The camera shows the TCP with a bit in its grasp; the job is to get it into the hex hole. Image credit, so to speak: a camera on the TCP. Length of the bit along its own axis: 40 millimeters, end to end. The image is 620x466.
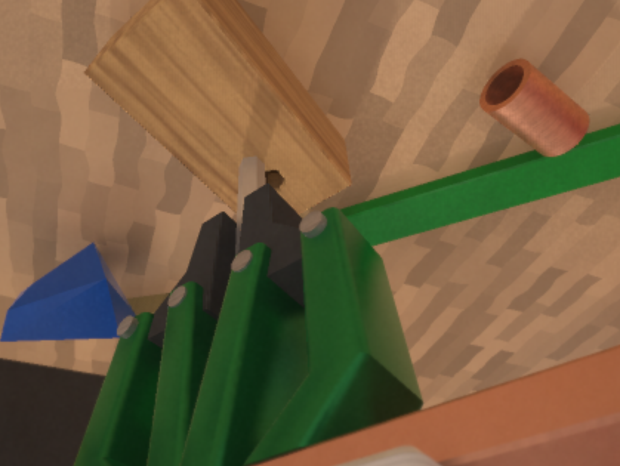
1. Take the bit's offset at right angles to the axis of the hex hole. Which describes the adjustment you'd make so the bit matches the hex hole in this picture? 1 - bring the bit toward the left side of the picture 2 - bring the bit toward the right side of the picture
2

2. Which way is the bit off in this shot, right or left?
It's off to the left.

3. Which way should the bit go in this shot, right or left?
It should go right.

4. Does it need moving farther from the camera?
Yes.

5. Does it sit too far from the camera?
No.

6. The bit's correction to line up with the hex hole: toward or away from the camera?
Away

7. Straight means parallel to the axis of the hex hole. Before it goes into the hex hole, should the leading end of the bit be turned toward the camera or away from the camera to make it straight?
away
